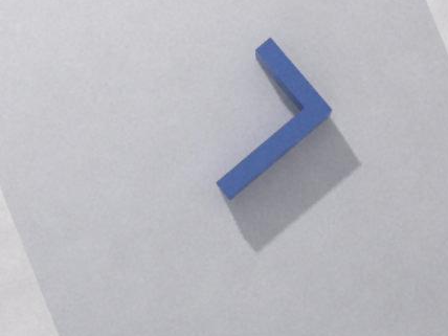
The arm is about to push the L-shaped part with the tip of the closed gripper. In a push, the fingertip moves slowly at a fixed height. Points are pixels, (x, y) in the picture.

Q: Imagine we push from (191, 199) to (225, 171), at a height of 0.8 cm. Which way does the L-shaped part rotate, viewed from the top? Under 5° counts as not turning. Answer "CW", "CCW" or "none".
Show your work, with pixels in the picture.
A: In the picture, it goes mostly right.
The center of mass is at (278, 122).
The push's line passes through the center of mass.
Pushing right, through the center of mass, slides it with almost no turn.
Answer: none
